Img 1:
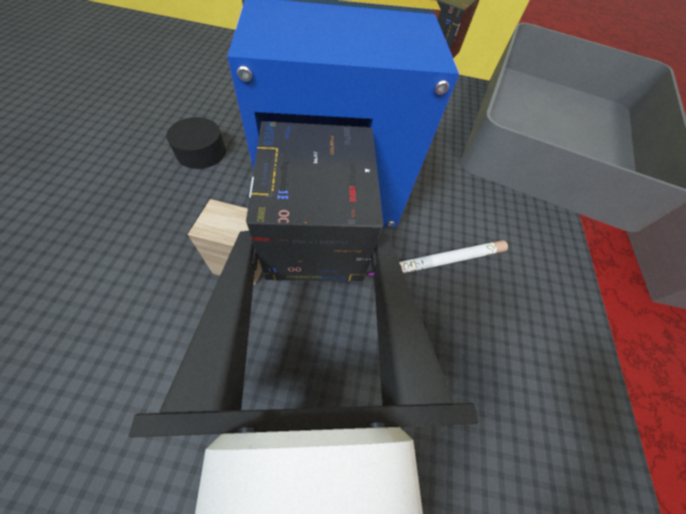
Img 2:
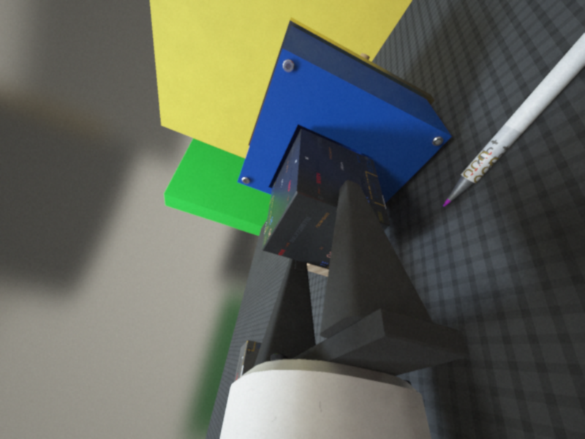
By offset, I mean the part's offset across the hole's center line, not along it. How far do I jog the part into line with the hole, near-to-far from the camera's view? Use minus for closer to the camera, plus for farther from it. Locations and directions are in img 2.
+1.0 mm
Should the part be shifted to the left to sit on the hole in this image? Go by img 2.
Yes
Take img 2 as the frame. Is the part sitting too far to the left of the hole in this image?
No
